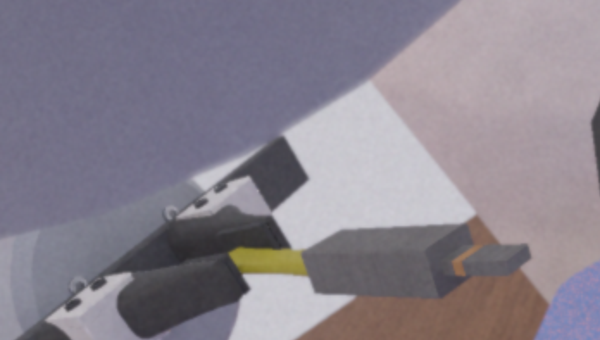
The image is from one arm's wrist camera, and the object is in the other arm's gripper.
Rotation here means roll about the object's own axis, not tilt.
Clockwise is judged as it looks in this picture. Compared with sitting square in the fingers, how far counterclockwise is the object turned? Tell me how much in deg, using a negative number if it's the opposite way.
-11
